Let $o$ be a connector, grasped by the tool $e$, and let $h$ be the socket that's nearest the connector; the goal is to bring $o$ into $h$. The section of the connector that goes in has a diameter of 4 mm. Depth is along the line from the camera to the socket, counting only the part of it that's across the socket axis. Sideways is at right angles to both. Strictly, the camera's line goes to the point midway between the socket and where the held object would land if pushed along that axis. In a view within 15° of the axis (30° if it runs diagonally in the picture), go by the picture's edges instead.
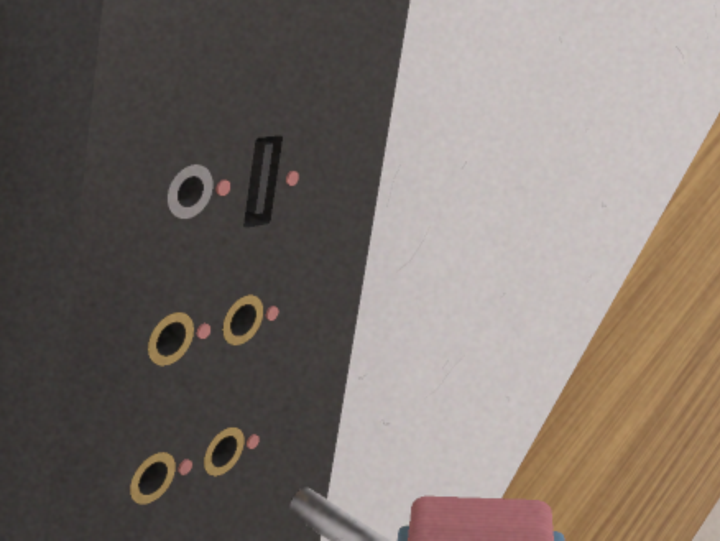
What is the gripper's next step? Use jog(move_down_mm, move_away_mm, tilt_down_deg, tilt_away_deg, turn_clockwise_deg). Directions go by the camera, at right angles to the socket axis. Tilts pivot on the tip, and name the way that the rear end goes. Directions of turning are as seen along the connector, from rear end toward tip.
jog(0.1, -0.1, 0, 0, 0)
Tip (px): [297, 499]
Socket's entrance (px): [224, 451]
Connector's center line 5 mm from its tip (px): [324, 517]
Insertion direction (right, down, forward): [-0.76, -0.26, 0.60]
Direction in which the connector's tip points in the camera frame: [-0.76, -0.26, 0.59]

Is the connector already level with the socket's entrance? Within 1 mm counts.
No
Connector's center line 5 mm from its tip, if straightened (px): [324, 517]
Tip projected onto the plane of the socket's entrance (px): [224, 450]
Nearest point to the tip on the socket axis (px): [297, 500]
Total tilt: 0°
